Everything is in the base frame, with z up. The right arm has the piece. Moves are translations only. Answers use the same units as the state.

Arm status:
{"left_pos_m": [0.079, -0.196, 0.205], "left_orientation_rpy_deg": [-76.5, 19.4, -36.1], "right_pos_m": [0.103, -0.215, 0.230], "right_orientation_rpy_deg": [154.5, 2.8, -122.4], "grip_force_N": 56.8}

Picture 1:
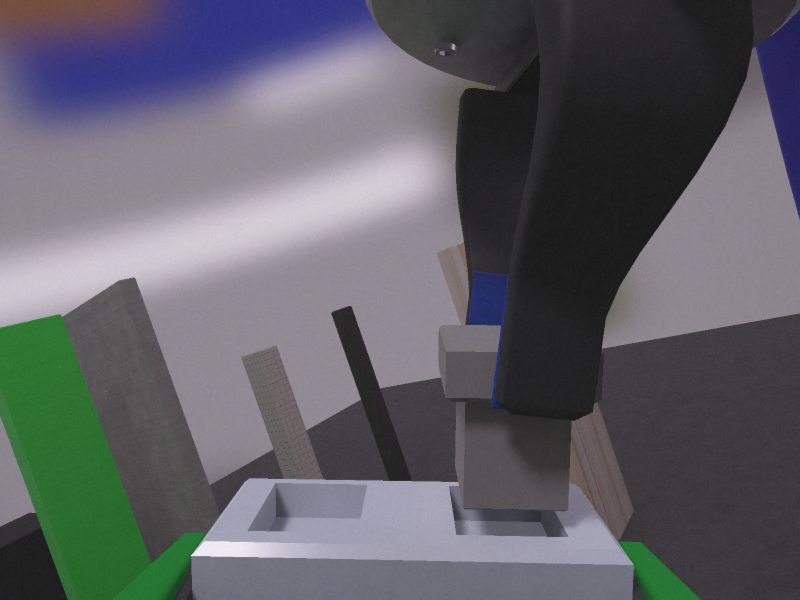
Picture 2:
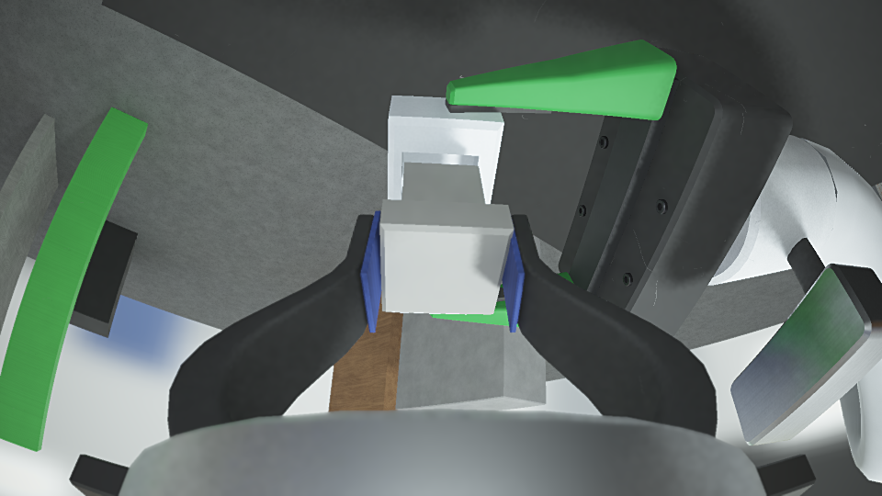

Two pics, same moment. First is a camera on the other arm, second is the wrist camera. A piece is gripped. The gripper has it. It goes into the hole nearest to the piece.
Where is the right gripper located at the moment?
[0.103, -0.215, 0.230]
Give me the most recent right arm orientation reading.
[154.5, 2.8, -122.4]
